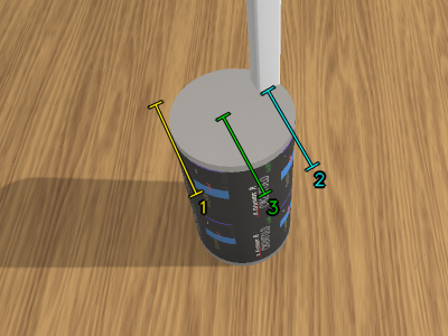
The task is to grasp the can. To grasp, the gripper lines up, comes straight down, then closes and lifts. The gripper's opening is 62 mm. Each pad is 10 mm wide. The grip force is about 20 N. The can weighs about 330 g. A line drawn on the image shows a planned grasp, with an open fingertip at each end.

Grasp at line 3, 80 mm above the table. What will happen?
A finger hits the can on the way in.
